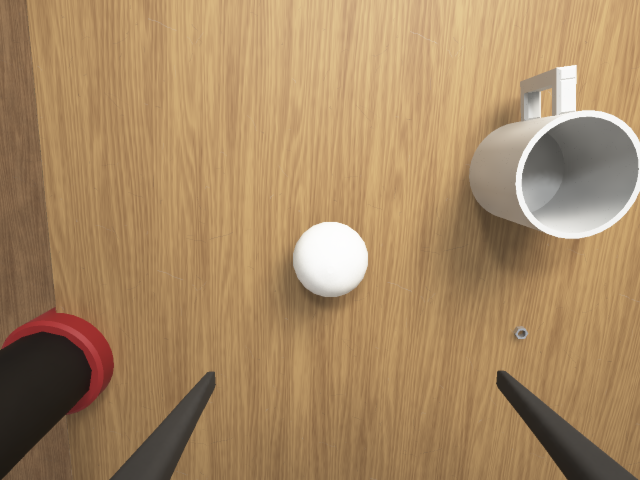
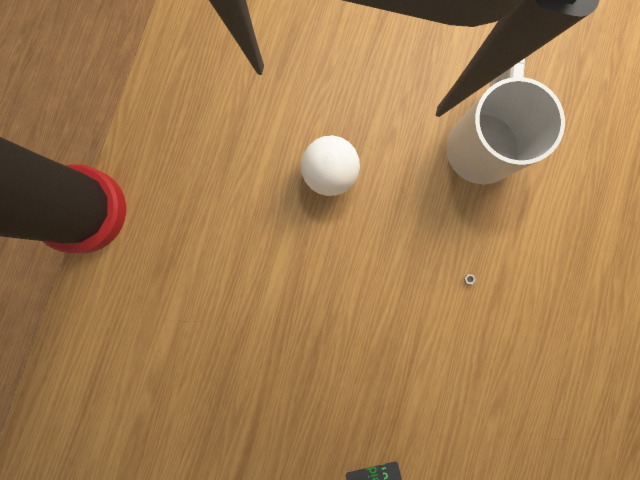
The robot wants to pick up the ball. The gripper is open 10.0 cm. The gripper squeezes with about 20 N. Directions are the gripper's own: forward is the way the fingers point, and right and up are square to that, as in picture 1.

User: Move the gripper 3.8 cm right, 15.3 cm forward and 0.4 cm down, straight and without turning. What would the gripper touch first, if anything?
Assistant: The ball

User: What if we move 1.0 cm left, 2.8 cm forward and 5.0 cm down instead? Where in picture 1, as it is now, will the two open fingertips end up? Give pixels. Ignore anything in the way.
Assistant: (217, 443) and (438, 443)

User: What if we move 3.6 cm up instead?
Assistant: (208, 283) and (505, 281)

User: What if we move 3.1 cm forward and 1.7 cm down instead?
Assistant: (236, 374) and (463, 373)

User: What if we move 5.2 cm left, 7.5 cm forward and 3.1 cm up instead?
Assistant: (152, 247) and (341, 245)
